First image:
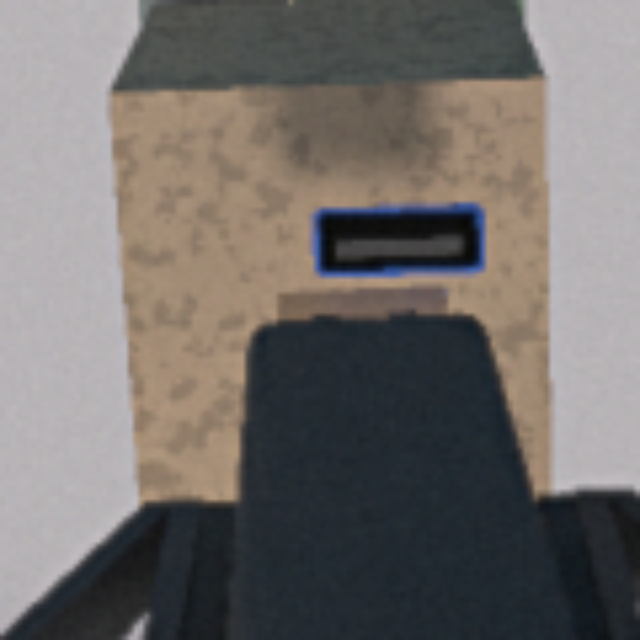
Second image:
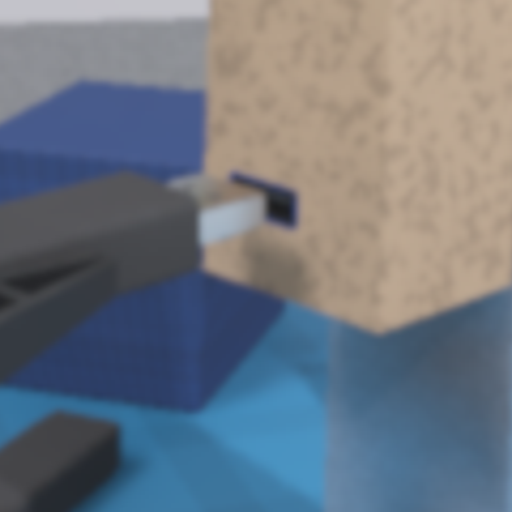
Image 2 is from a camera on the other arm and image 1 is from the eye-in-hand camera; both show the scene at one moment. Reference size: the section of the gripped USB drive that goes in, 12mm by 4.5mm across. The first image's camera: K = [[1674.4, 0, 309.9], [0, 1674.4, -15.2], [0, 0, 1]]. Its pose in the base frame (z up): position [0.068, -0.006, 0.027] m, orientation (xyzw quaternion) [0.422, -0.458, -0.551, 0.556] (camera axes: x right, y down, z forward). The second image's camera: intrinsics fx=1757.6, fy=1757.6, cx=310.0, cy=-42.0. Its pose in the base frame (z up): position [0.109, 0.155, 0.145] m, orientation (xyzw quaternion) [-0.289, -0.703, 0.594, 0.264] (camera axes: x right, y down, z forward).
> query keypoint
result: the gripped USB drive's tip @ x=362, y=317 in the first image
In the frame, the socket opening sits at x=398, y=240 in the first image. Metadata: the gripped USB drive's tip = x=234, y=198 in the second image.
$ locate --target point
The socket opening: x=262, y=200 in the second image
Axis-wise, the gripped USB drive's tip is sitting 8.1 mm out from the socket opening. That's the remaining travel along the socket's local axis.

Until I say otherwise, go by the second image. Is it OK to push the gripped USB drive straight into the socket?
Not yet. Tilt the gripped USB drive's rear end 2.8° toward the viewer, pivoting on its leading end. Move the gripped USB drive 1.2 mm toward the bottom of the picture and 3.7 mm away from the viewer. Then guide it straight in.

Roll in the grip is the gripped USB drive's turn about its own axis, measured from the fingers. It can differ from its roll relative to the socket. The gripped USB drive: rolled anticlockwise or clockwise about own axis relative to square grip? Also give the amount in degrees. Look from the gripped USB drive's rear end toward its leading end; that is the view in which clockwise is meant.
0.0°
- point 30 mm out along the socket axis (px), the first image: x=412, y=430
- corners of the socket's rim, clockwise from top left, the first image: x=317, y=214, x=478, y=209, x=479, y=267, x=320, y=272
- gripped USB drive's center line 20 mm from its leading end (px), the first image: x=375, y=443
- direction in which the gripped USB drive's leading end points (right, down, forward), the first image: [-0.01, -0.19, 0.98]
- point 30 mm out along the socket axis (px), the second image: x=88, y=247
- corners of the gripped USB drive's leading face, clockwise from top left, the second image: x=204, y=172, x=265, y=192, x=266, y=226, x=204, y=204
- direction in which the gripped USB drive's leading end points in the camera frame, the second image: [0.72, -0.13, 0.68]
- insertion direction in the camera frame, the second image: [0.69, -0.09, 0.71]
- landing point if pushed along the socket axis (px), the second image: x=278, y=187
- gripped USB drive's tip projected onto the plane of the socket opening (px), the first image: x=361, y=272
